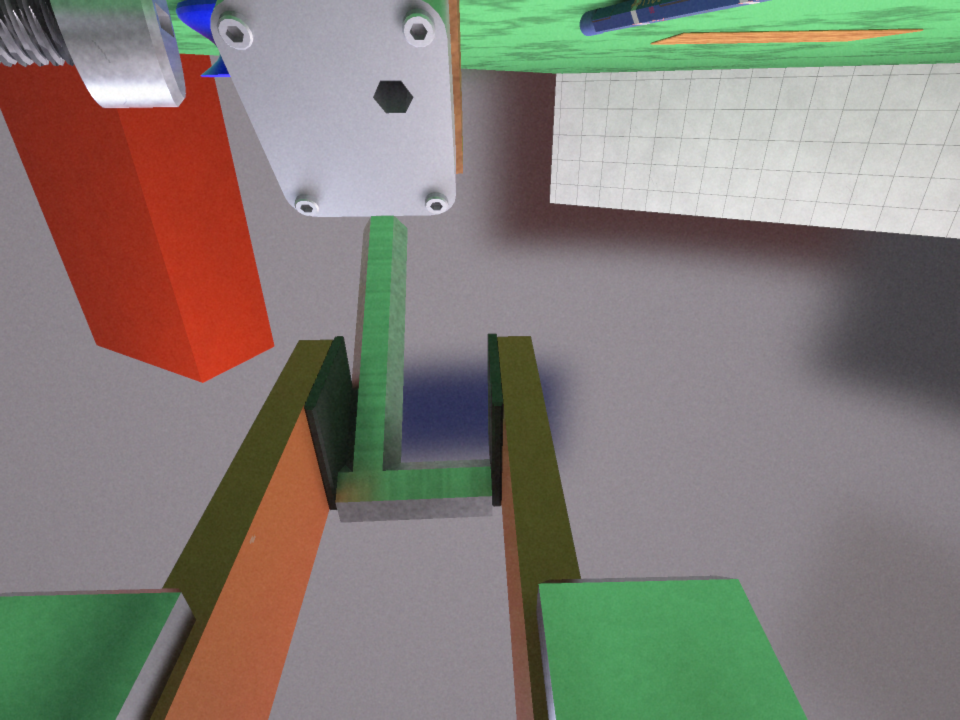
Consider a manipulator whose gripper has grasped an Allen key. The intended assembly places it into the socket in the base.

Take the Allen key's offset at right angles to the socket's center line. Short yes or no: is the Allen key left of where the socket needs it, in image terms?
No
